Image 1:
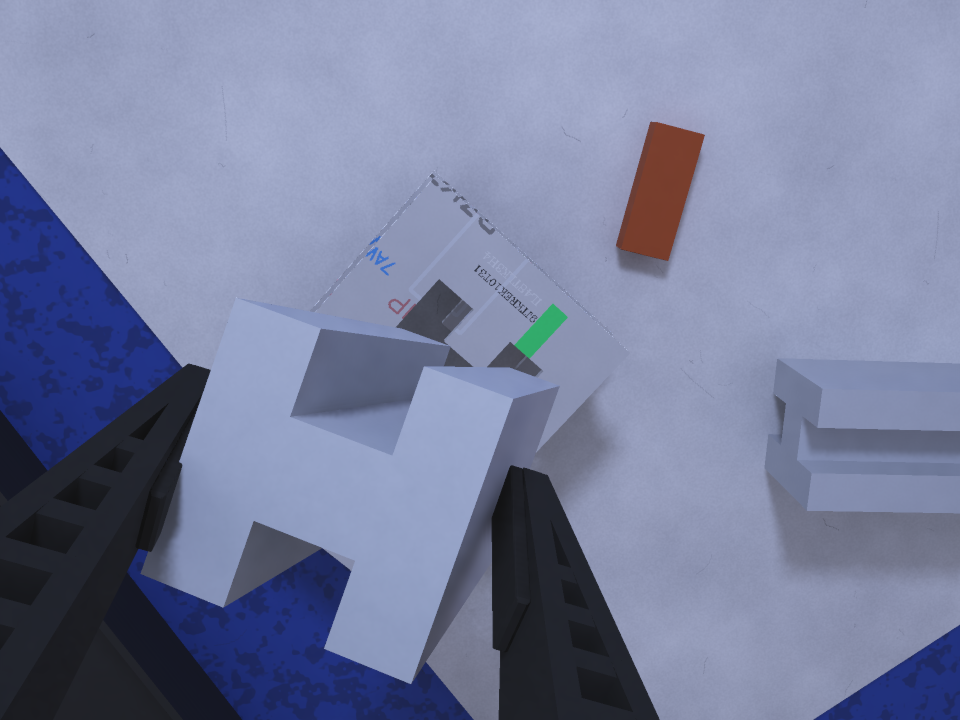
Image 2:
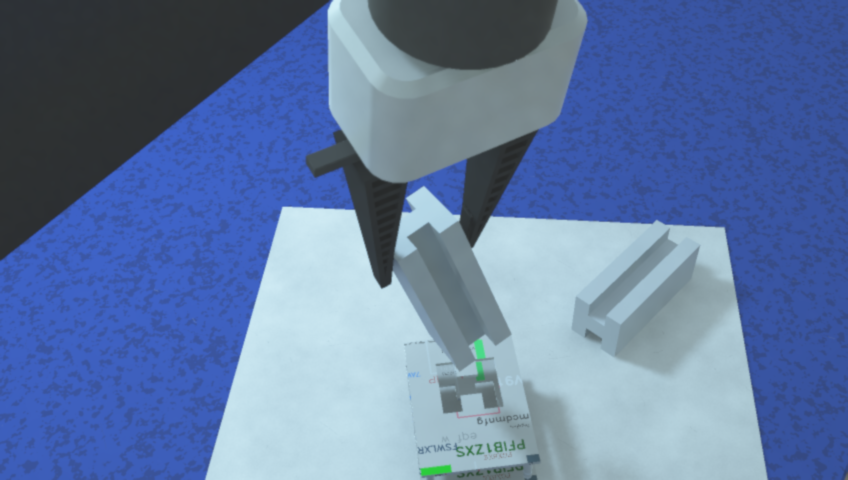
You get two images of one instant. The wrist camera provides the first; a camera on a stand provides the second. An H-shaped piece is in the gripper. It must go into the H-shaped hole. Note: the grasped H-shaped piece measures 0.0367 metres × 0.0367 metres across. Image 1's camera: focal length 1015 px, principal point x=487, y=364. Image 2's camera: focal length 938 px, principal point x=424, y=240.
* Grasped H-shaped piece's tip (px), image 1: x=451, y=436
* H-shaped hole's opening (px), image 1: x=444, y=377
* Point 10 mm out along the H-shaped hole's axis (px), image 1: x=445, y=387
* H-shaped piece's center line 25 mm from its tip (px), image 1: x=430, y=444
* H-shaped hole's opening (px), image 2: x=469, y=384
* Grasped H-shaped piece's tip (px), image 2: x=469, y=334
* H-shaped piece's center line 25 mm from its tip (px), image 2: x=456, y=308
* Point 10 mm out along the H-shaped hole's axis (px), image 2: x=469, y=375
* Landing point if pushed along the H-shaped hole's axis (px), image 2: x=469, y=384
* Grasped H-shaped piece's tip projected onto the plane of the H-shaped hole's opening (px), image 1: x=444, y=377
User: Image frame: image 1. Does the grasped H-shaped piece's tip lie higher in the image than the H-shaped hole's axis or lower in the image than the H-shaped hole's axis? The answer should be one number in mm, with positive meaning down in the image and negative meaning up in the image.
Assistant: 0.0
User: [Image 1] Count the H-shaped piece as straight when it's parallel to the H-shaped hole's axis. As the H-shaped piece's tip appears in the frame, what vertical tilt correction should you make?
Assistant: Tip tilted up
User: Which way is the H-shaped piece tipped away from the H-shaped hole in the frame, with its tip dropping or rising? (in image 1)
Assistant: dropping
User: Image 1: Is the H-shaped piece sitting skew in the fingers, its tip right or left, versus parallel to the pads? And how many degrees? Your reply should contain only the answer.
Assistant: 15° right
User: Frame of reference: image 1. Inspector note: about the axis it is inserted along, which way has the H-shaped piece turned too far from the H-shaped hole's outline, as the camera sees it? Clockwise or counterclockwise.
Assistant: counterclockwise
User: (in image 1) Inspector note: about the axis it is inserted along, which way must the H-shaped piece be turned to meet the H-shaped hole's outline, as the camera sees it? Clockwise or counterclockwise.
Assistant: clockwise
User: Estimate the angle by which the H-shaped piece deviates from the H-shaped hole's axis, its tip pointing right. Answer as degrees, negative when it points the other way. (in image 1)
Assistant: +11
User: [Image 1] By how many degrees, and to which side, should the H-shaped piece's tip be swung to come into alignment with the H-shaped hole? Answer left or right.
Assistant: 11 degrees, left
